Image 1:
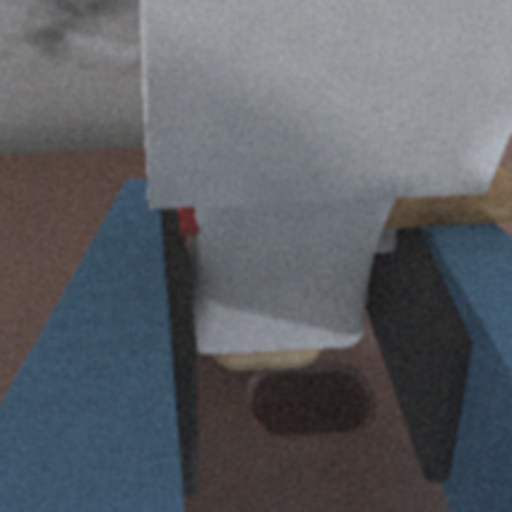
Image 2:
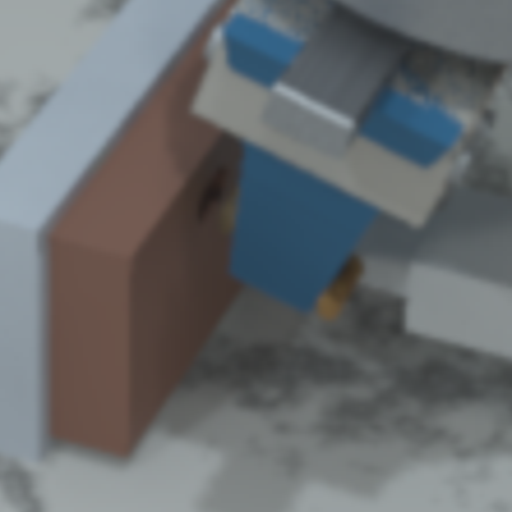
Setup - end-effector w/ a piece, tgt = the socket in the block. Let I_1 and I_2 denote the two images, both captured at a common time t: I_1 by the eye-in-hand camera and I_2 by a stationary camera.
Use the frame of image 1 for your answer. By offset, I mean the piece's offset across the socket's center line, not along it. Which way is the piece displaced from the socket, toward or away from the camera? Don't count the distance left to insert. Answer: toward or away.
away
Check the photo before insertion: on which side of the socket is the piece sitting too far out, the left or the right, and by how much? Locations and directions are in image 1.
The left, 5 mm
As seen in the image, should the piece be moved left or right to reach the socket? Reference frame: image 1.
Right
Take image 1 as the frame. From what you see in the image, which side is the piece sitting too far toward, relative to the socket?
The left
